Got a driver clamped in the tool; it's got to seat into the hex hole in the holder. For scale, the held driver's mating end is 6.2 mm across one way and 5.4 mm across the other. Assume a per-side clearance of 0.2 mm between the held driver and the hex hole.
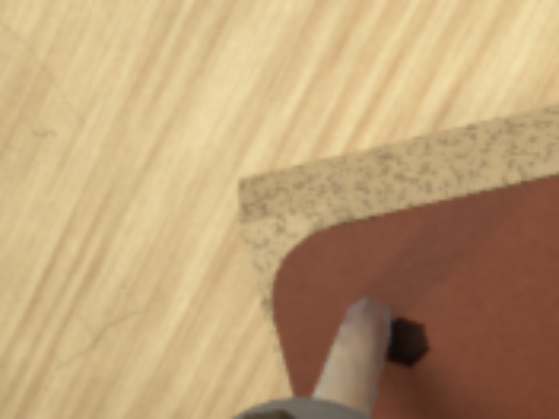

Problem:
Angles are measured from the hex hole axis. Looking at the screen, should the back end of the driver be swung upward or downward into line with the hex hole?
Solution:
upward
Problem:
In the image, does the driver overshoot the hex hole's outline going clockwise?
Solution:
Yes.
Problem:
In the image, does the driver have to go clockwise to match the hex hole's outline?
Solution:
No.
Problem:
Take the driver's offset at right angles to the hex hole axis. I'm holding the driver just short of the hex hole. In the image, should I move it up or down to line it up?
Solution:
down
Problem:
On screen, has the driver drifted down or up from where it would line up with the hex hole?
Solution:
Up
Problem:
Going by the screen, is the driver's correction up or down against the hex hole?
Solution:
The correction is down on the screen.
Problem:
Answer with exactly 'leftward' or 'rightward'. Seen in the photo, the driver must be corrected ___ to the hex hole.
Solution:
rightward
